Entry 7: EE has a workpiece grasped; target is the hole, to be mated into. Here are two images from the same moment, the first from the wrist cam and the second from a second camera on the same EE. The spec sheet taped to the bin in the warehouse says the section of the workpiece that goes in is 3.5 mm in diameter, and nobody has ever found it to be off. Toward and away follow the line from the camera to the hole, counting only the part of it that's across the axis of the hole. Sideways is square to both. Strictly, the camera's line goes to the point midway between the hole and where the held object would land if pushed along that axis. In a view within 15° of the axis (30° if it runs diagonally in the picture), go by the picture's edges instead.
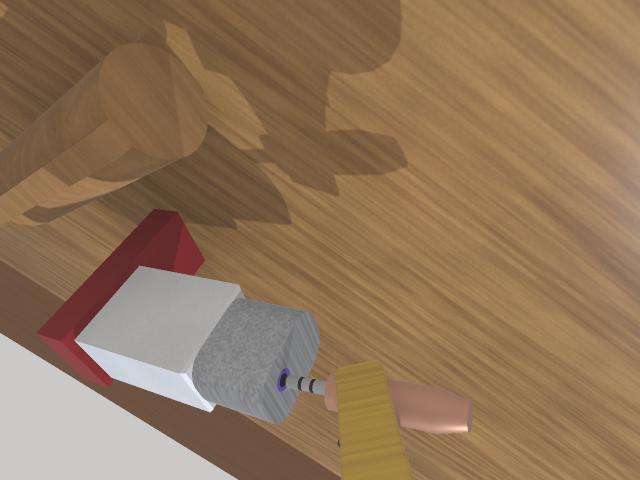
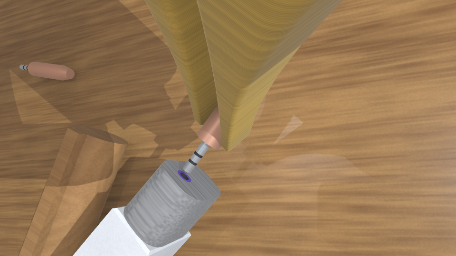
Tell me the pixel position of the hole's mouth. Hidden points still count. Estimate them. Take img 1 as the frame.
(283, 379)
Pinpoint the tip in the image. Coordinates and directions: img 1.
(287, 380)
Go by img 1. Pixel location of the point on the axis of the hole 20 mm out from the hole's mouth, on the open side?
(350, 399)
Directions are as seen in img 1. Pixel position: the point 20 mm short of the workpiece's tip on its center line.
(355, 394)
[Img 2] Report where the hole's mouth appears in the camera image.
(184, 176)
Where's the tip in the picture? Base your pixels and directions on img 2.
(185, 171)
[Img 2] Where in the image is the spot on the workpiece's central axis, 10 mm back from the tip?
(201, 150)
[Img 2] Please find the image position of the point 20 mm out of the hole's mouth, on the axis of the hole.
(218, 136)
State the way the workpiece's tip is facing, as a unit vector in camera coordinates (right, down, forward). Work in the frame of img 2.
[-0.59, 0.81, 0.07]
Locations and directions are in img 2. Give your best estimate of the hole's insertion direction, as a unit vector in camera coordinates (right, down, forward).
[-0.65, 0.75, 0.13]
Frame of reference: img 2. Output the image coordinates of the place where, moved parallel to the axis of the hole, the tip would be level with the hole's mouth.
(182, 175)
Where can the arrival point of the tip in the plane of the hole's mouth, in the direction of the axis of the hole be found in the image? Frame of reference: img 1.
(282, 379)
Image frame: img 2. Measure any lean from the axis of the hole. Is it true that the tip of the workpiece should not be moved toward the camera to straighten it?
Yes
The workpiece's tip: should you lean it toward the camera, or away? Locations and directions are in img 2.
away
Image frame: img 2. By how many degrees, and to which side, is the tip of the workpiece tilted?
4° to the right
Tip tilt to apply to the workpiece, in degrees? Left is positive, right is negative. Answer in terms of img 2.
+4°
